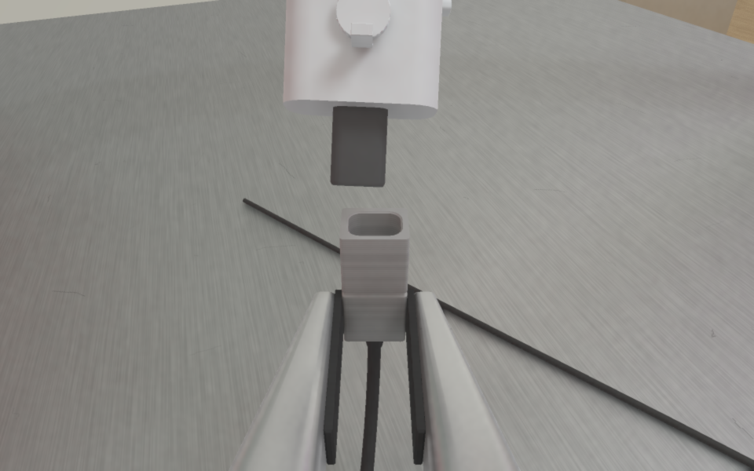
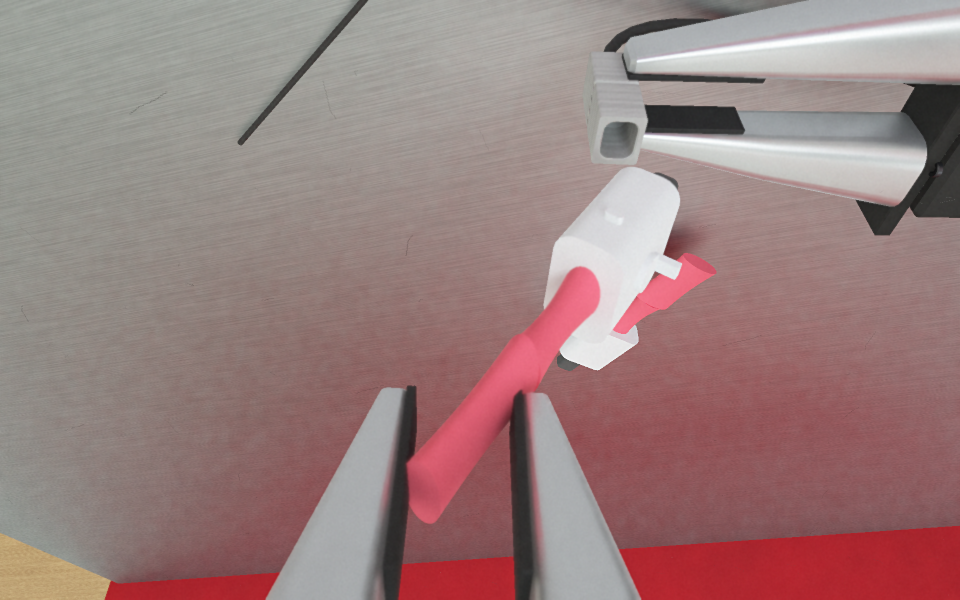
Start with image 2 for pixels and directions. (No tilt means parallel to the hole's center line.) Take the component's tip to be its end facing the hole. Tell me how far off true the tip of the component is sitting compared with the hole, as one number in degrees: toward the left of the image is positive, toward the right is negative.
-29°

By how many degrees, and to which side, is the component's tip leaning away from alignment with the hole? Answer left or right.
29 degrees, right

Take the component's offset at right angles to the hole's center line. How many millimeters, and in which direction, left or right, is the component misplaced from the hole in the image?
8.1 mm, right

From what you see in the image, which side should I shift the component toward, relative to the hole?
The left

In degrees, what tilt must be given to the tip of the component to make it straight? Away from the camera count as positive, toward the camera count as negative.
-15°

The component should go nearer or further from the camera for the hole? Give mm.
Nearer, 6.6 mm.

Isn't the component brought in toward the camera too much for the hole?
No
